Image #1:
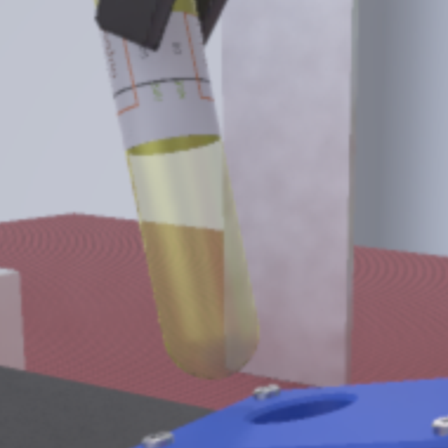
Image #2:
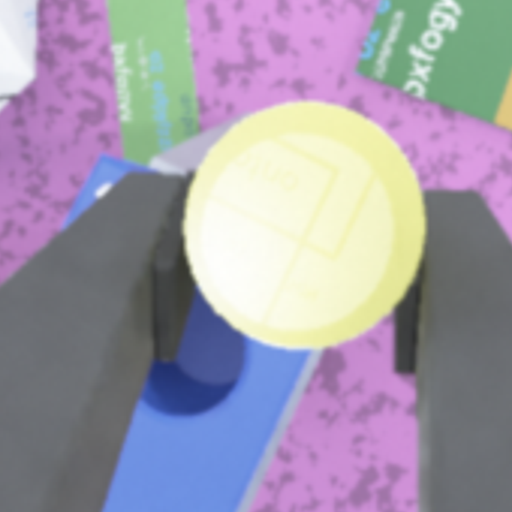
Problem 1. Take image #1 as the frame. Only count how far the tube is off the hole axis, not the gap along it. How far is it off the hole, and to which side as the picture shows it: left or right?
13.2 mm to the left

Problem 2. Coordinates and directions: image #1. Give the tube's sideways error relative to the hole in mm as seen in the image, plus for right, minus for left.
-13.2 mm

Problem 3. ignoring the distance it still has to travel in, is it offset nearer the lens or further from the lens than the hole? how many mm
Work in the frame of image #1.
further from the lens, 18.4 mm

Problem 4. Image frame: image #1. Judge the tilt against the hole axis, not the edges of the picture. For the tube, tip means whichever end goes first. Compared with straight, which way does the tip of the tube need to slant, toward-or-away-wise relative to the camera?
Away from the camera

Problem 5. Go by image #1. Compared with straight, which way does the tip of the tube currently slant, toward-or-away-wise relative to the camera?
Toward the camera
